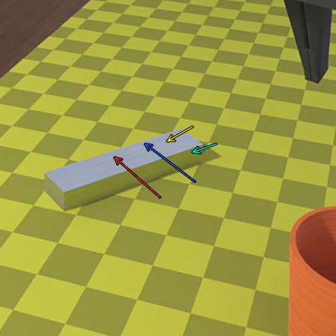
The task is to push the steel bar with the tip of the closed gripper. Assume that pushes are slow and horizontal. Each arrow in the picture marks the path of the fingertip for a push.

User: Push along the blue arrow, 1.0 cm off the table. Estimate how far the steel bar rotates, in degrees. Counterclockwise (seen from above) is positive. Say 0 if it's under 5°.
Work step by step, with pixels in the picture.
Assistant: The push goes from (194, 181) to (145, 144).
In the picture, it goes mostly left.
The center of mass is at (126, 167).
The push's line passes above the center of mass.
Pushing left, above the center of mass, turns it counterclockwise.
Answer: 32
